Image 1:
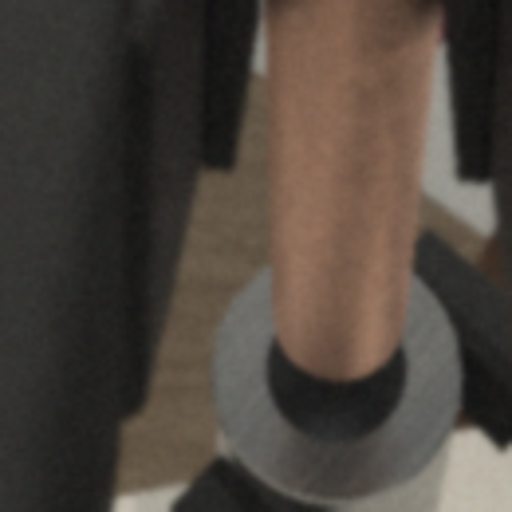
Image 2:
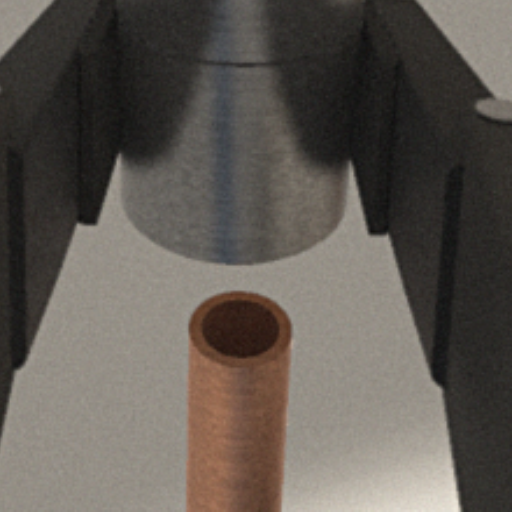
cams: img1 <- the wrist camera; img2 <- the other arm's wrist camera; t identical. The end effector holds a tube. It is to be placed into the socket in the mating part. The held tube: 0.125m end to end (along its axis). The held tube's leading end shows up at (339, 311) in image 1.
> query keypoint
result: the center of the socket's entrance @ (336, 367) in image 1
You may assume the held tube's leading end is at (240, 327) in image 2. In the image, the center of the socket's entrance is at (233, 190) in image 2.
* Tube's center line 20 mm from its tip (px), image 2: (236, 434)
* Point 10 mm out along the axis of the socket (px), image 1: (337, 334)
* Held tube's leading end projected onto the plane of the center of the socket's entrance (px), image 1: (335, 385)
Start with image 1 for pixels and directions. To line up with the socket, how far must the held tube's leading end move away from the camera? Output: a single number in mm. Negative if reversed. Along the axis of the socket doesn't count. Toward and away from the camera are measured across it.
2
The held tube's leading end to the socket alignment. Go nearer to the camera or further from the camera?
Further
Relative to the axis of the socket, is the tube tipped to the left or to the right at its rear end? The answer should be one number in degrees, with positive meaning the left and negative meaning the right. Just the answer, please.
0
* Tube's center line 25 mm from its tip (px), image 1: (343, 208)
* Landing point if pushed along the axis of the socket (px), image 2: (245, 197)
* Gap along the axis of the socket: 22 mm
